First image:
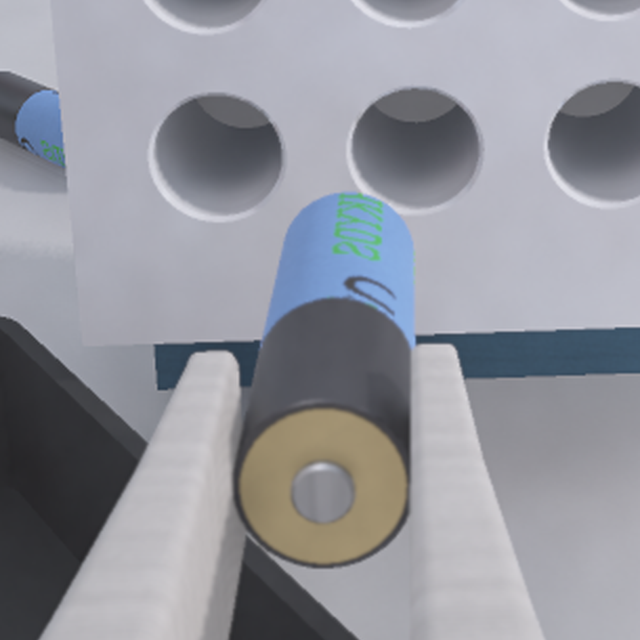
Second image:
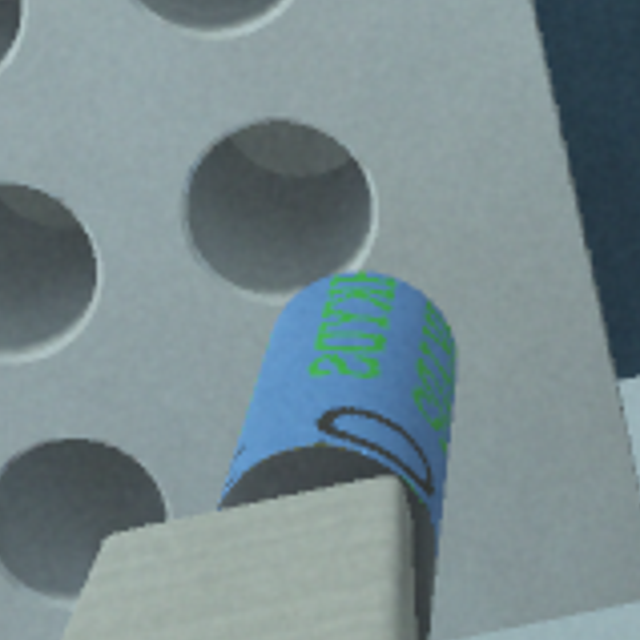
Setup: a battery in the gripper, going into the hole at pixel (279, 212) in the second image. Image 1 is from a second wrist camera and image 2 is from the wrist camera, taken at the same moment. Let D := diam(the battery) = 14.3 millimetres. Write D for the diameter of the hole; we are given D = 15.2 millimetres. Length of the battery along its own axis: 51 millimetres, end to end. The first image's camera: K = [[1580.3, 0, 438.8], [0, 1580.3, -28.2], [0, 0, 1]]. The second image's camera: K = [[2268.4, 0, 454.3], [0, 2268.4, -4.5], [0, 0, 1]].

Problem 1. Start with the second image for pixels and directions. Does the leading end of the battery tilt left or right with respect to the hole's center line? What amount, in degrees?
right, 3.4 deg
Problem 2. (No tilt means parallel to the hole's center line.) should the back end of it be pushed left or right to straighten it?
right
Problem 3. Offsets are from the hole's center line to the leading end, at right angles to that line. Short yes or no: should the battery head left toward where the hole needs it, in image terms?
Yes
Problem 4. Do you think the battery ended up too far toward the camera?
No
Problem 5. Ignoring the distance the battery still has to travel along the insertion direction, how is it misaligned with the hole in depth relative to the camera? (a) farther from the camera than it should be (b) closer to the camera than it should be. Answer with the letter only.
a
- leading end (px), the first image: (348, 253)
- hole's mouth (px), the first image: (415, 151)
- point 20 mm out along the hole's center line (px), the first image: (415, 219)
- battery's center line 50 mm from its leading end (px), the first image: (323, 487)
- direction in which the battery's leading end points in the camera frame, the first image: [-0.02, -0.19, 0.98]
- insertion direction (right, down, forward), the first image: [-0.02, -0.25, 0.97]
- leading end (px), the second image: (363, 358)
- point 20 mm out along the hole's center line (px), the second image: (263, 305)
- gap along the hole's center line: 16 mm
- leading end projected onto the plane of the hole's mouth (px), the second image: (367, 281)
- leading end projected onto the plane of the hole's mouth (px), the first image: (353, 198)
